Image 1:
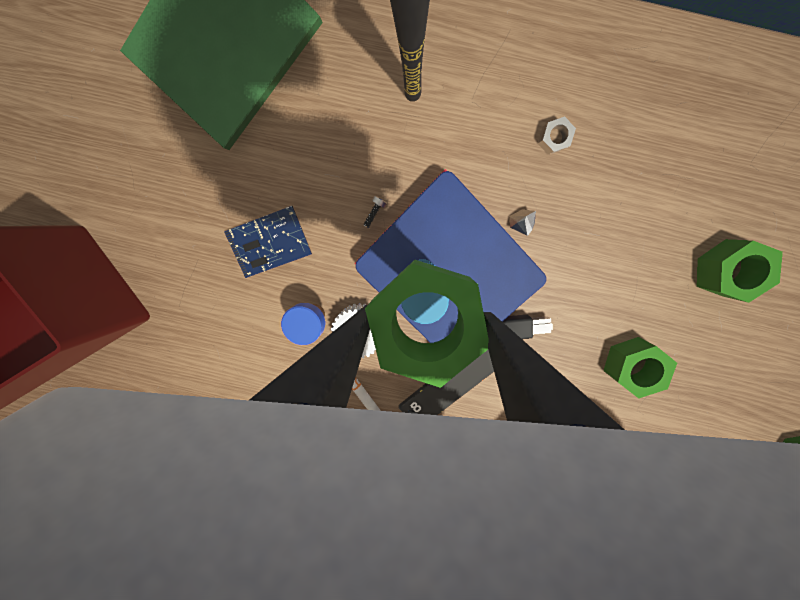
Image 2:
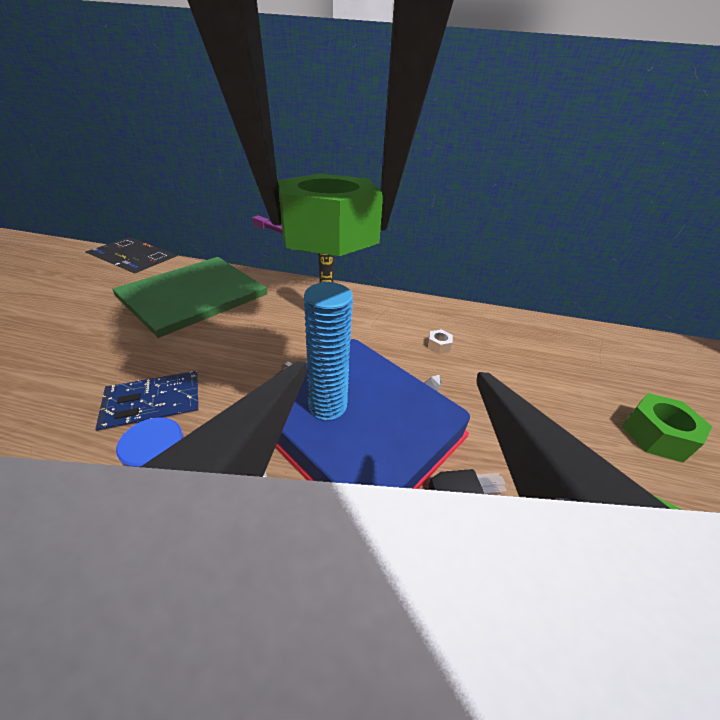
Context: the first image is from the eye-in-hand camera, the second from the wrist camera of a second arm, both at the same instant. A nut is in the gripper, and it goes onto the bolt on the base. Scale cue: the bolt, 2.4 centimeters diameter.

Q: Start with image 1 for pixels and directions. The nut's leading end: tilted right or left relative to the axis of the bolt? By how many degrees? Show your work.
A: Leading end at (426, 313)
20 mm back along its center line: (427, 327)
If it were straight, that would be at (428, 330)
The difference has a component of 1.4 px left
At about 2.95 px/mm, that's 1.4 / 2.95 = 0.5 mm
Its back end leans asin(0.5 / 20) = 1° that way, so its leading end points right
Answer: 1 deg right

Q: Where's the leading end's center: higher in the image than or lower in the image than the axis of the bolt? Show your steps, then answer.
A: Leading end at (426, 313), bolt at (425, 301)
Gap along the axis ≈ 26.7 mm
Pushed straight on, it lands at (425, 298)
Its miss has a component of 3.0 px up in the image
Scale that way ≈ 2.01 px/mm
Offset = 3.0 / 2.01 = 1.5 mm
Answer: Higher

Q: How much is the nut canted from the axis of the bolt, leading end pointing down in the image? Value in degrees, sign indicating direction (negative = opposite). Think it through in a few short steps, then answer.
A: Leading end at (426, 313)
20 mm back along its center line: (427, 327)
If it were straight, that would be at (428, 330)
The difference has a component of 2.4 px up in the image
At about 2.8 px/mm, that's 2.4 / 2.8 = 0.9 mm
Its back end leans asin(0.9 / 20) = 3° that way, so its leading end points down in the image
Answer: +3
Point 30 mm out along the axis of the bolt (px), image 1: (426, 319)
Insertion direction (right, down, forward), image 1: [0.05, -0.24, 0.97]
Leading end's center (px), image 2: (329, 236)
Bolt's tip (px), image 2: (328, 293)
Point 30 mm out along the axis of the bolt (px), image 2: (329, 230)
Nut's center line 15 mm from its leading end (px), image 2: (328, 199)
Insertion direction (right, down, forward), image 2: [-0.06, 0.76, 0.65]
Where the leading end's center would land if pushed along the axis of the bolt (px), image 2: (328, 291)
